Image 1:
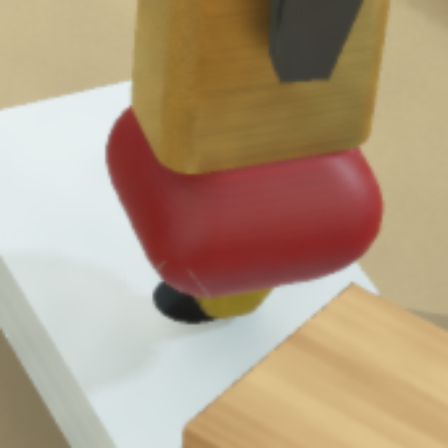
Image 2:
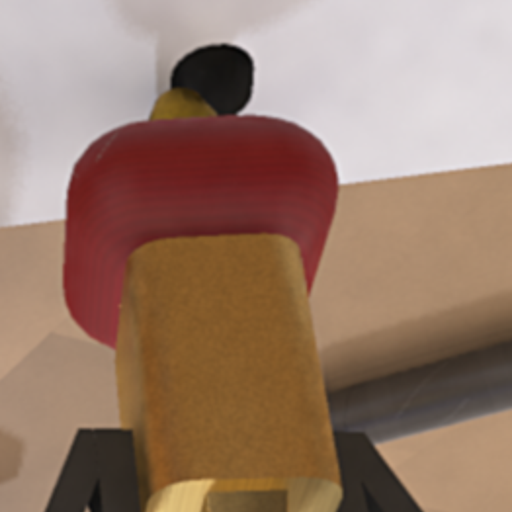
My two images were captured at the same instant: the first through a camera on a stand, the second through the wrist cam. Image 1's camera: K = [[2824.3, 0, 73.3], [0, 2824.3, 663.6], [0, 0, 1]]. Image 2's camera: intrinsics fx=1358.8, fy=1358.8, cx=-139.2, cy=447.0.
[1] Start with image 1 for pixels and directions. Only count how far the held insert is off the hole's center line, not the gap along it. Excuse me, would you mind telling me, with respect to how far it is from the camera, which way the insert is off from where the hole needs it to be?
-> Too near the camera
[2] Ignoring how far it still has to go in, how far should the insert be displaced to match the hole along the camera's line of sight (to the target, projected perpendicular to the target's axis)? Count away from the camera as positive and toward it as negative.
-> +2.4 mm
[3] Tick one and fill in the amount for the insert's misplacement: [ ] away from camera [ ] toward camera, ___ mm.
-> Toward camera, 2.4 mm
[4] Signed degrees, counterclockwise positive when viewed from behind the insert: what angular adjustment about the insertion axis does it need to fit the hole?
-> +6
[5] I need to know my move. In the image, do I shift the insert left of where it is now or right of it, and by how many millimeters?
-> Left of it, 2.5 mm
